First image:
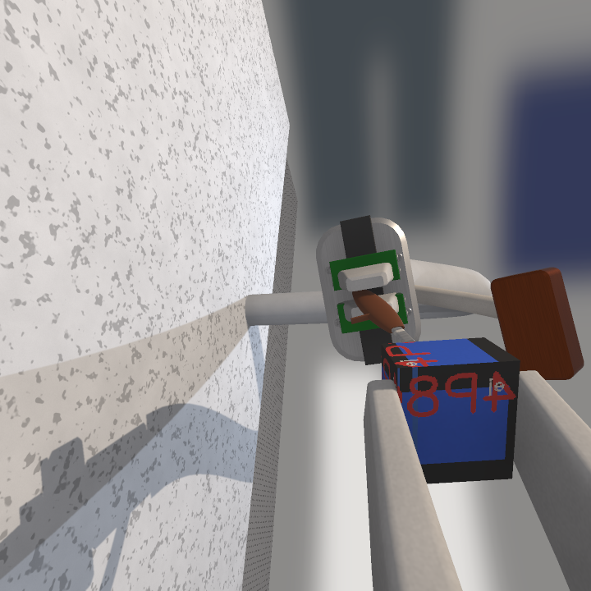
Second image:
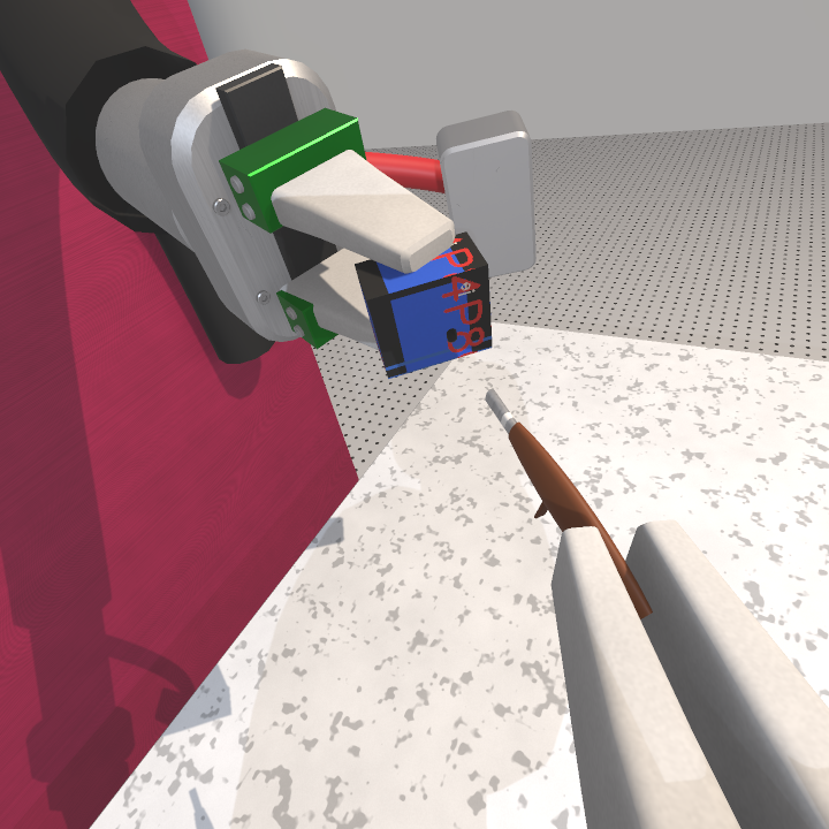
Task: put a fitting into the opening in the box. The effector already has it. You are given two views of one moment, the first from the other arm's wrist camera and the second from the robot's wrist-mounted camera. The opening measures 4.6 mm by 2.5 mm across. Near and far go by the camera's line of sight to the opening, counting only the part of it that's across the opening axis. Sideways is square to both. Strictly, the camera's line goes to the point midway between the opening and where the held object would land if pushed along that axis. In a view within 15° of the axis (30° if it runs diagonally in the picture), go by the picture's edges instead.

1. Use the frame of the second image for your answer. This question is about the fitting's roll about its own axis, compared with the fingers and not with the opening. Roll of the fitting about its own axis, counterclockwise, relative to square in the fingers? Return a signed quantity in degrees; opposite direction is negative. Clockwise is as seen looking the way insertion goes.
-4
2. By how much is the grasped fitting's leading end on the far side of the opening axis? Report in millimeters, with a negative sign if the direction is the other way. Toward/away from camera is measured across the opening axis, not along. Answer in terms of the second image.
-7.5
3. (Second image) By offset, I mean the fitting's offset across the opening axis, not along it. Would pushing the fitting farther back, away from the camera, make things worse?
No
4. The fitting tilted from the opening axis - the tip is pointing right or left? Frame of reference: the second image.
left
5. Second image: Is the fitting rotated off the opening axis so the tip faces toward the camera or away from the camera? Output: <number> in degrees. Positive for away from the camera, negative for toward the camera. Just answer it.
-12
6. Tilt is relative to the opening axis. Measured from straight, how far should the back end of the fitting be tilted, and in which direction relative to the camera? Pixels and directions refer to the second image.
12°, toward the camera
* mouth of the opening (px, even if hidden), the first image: (413, 380)
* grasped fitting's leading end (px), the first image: (409, 342)
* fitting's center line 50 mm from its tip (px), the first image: (359, 292)
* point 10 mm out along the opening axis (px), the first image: (403, 365)
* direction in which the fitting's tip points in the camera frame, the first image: [0.19, 0.36, -0.91]
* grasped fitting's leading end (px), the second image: (489, 394)
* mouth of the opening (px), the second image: (451, 335)
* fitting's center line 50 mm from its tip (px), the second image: (638, 611)
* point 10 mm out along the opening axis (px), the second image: (464, 360)
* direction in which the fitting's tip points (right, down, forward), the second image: [-0.44, -0.76, 0.48]
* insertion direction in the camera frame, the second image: [-0.26, -0.72, 0.65]
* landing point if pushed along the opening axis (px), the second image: (448, 313)
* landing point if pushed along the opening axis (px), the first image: (442, 379)
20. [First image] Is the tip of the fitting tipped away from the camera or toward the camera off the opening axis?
away
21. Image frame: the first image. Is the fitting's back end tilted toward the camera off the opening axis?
yes
